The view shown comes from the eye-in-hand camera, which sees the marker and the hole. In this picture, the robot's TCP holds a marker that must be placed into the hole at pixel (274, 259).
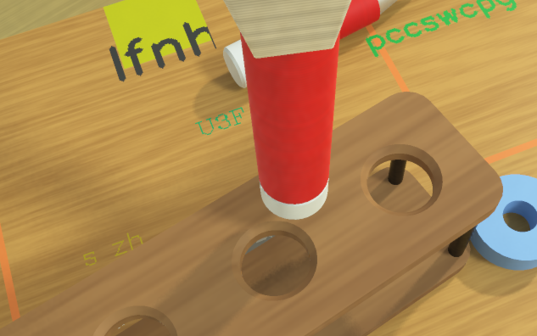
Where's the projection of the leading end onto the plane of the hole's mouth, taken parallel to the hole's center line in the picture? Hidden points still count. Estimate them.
[296, 212]
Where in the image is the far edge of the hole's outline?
[269, 227]
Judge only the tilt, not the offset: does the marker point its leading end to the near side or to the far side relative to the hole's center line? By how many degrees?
0°
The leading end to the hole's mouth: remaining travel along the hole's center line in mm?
12 mm
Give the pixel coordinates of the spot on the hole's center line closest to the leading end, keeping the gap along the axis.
[269, 241]
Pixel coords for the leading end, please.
[294, 191]
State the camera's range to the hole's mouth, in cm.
15.2 cm
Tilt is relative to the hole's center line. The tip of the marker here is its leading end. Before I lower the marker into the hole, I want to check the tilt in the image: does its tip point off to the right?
No
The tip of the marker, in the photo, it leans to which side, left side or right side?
left
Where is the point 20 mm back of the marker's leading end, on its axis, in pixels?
[293, 145]
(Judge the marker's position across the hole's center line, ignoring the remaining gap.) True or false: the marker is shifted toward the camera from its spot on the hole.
False
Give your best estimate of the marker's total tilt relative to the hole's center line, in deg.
3
